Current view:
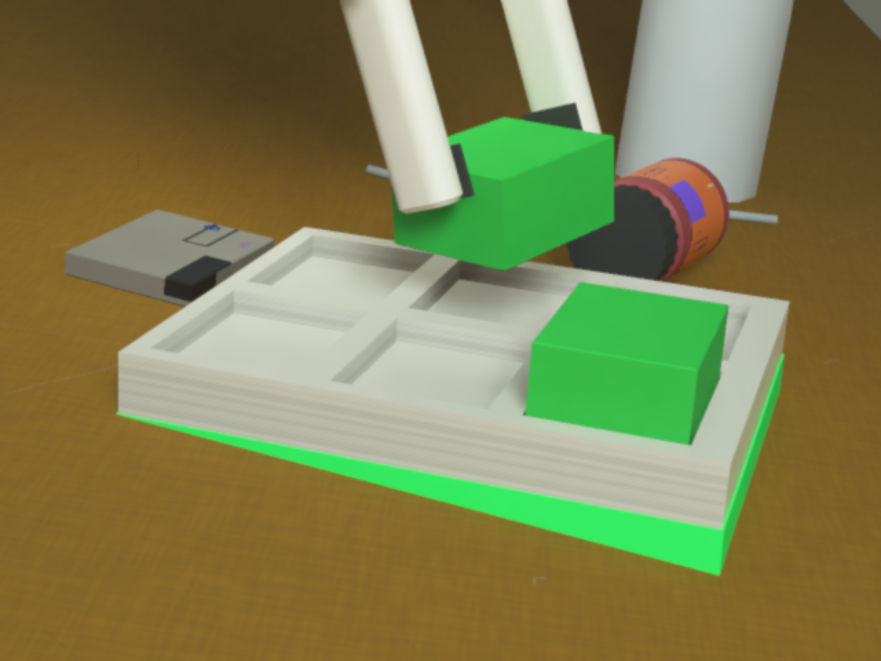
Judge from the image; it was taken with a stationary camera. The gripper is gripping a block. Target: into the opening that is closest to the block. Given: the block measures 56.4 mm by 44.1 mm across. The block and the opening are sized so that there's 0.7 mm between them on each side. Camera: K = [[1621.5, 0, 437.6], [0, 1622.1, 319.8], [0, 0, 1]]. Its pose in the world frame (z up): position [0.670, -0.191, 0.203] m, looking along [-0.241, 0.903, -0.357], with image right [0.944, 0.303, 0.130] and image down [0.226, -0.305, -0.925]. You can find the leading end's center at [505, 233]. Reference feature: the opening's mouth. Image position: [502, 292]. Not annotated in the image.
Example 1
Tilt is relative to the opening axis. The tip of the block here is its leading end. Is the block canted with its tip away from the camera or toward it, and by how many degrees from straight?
Tip away from the camera, 2.2°

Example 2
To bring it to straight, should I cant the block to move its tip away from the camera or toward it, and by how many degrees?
Tip toward the camera, 2.2°
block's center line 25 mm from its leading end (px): [503, 157]
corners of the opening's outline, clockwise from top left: [407, 307], [461, 258], [589, 277], [548, 331]

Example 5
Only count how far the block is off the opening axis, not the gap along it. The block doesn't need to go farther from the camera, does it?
Yes, it does.

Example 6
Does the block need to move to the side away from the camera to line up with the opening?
Yes

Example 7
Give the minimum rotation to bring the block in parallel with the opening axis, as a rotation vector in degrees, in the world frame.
[-3, 5, 0]
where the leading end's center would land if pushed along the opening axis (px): [500, 299]

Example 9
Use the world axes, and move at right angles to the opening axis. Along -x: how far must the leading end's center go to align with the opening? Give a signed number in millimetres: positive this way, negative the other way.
1
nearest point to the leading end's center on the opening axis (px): [507, 226]

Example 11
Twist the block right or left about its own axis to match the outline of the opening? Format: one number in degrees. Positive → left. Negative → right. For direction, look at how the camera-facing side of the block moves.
-22.9

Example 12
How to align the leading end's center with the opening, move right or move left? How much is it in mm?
0 mm

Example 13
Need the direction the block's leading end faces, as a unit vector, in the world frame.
[0.16, 0.06, -0.99]
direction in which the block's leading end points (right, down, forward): [0.04, 0.93, 0.37]

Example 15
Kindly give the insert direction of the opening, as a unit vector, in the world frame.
[0.07, 0.00, -1.00]
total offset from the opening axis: 8 mm
